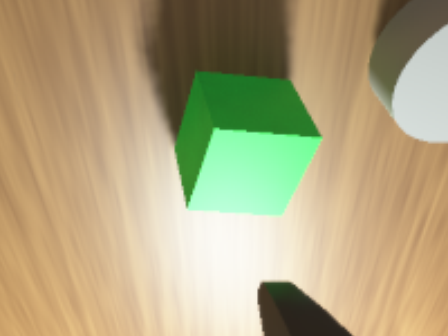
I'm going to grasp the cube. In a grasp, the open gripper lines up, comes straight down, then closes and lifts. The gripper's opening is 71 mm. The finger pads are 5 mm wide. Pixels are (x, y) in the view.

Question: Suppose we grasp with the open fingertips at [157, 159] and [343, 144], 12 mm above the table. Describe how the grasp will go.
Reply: It's held firmly, and lifts cleanly.
